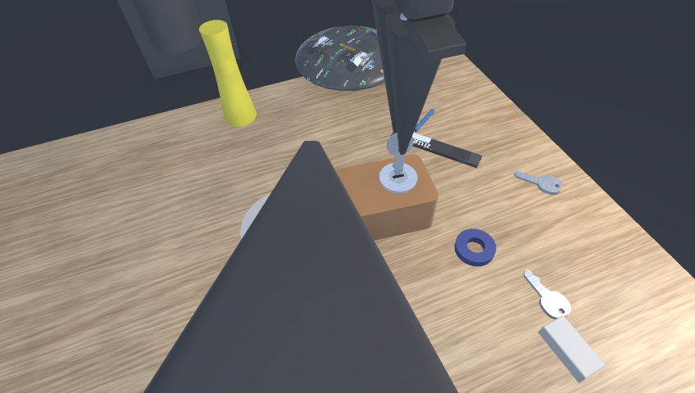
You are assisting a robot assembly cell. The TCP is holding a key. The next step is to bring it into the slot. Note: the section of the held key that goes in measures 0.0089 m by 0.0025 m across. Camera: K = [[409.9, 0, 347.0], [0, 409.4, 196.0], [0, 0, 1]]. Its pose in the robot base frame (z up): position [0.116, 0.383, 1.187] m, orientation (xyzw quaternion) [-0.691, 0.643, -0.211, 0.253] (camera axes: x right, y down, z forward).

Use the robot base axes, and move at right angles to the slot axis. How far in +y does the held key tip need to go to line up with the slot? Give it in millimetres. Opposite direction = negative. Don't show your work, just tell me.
-1.5
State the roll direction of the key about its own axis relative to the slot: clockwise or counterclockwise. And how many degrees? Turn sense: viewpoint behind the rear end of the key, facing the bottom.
Can't tell exactly from this view: probably between 10 degrees clockwise and 18 degrees counterclockwise. I'd look again from closer, or from another side.
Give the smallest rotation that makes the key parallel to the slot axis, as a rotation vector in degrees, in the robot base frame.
[-1, -3, 0]
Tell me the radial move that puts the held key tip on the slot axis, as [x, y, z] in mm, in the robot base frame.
[0.3, -1.5, 0.0]
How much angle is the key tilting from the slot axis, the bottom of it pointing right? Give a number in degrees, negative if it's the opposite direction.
-1
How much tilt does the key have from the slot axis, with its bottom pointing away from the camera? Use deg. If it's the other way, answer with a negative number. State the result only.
-3
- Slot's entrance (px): [398, 176]
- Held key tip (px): [396, 173]
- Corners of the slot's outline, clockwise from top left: [392, 176], [403, 173], [404, 176], [393, 178]
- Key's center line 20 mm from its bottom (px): [398, 155]
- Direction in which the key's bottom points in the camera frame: [0.01, 0.66, 0.75]
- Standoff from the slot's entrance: 2.9 mm
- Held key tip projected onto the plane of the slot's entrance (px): [396, 176]
